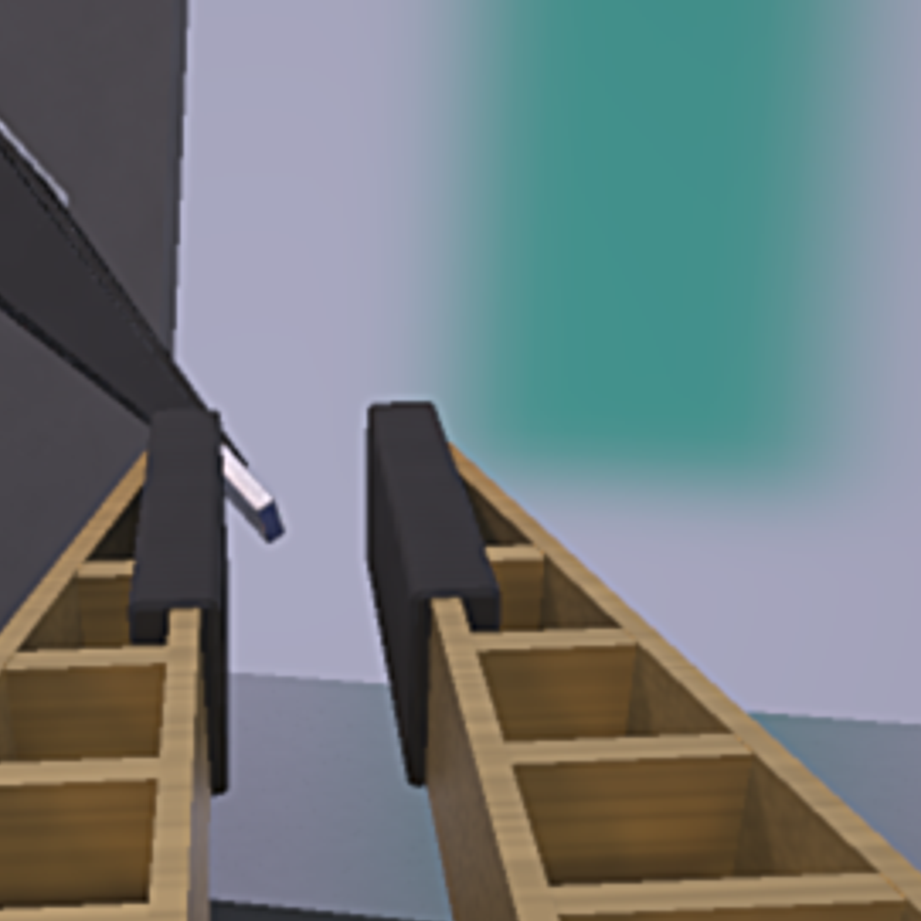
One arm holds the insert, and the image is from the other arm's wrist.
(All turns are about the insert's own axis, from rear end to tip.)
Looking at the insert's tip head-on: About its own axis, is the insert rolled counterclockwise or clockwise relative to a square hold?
Clockwise
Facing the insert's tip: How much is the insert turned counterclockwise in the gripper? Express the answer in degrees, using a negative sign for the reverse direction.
-15
